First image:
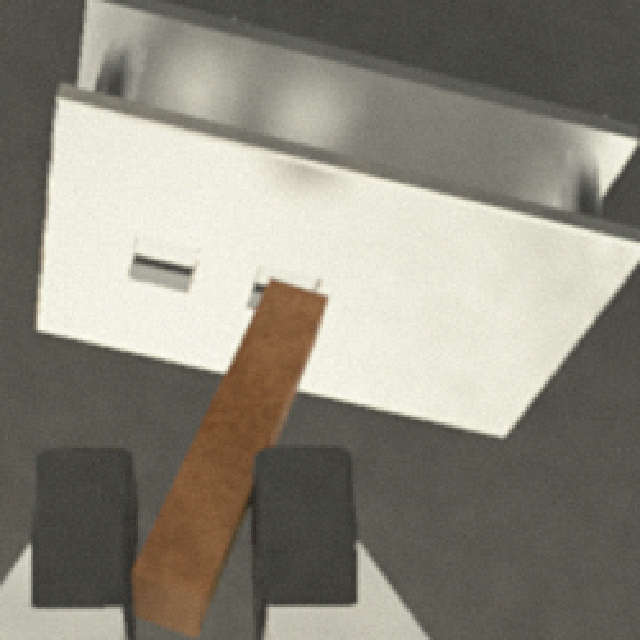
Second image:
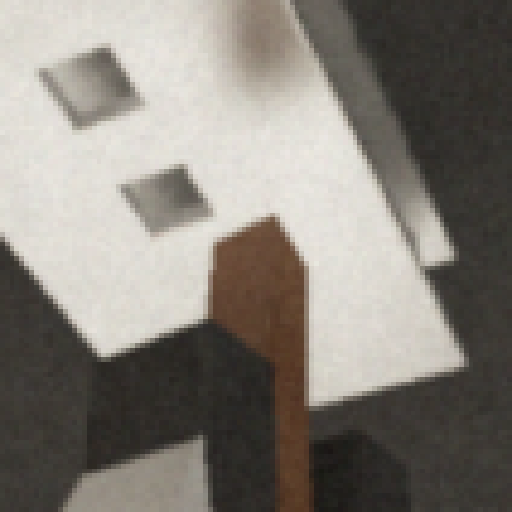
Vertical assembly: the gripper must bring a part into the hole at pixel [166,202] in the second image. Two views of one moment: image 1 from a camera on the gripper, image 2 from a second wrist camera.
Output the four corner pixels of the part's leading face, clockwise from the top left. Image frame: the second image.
(211, 241), (275, 211), (309, 266), (247, 294)
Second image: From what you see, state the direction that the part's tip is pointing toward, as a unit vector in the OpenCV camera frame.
[0.01, -0.65, 0.76]
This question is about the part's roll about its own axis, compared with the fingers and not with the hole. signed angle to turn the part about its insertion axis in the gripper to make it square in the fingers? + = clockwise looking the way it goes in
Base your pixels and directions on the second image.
-6.8°
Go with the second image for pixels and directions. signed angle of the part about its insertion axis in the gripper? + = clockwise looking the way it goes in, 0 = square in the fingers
+6.8°
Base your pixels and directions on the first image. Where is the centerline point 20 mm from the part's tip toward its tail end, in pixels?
(241, 431)
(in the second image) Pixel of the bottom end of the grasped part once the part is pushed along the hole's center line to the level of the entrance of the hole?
(261, 167)
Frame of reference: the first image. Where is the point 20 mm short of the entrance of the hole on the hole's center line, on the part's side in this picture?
(267, 417)
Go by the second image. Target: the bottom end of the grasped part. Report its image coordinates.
(260, 253)
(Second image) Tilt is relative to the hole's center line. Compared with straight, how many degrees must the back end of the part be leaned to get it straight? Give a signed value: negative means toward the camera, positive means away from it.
+12.9°
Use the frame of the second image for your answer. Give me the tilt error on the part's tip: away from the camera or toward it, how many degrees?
Away from the camera, 12.9°
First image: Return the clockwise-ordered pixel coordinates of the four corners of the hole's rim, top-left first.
(261, 265), (322, 280), (305, 320), (247, 306)
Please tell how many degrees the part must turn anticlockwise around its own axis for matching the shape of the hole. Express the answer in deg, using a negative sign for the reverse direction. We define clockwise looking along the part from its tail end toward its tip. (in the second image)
-5.6
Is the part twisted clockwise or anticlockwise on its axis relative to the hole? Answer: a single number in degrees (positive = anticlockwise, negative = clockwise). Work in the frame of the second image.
+5.6
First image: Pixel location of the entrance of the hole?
(283, 294)
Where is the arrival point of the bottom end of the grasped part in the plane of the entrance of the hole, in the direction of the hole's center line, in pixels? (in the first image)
(303, 231)
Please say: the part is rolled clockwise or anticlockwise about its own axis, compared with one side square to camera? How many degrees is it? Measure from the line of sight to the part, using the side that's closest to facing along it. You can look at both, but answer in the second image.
31.5 degrees anticlockwise
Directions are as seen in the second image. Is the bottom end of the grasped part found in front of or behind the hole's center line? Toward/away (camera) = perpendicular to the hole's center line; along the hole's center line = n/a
In front
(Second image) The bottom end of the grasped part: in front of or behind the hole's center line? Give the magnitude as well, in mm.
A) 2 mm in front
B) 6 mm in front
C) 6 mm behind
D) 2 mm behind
B
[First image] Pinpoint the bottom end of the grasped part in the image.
(294, 309)
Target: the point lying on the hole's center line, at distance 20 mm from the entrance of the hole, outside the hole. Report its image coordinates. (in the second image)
(156, 344)
